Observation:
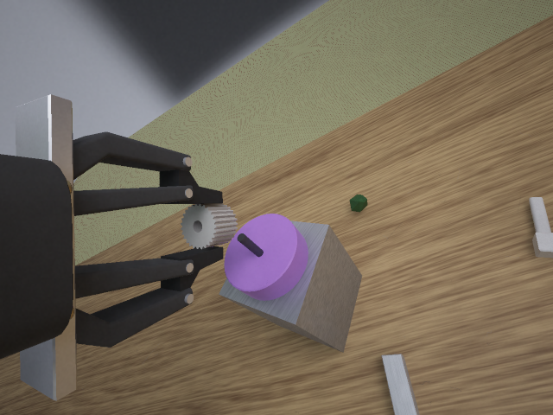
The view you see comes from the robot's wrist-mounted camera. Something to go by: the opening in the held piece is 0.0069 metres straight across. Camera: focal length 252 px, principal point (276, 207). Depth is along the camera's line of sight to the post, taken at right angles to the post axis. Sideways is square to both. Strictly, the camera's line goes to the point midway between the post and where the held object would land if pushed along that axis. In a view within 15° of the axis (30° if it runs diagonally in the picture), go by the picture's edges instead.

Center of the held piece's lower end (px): (220, 223)
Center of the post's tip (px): (240, 237)
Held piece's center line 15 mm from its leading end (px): (204, 225)
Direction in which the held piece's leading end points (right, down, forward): [0.42, -0.01, 0.91]
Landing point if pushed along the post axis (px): (234, 235)
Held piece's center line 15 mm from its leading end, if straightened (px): (205, 211)
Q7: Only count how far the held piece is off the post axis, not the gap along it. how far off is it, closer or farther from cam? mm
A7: farther, 6.2 mm
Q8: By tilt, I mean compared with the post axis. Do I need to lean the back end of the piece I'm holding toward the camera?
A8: No.
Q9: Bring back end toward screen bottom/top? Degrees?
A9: Toward screen top, 26°
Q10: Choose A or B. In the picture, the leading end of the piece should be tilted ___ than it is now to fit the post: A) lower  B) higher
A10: A
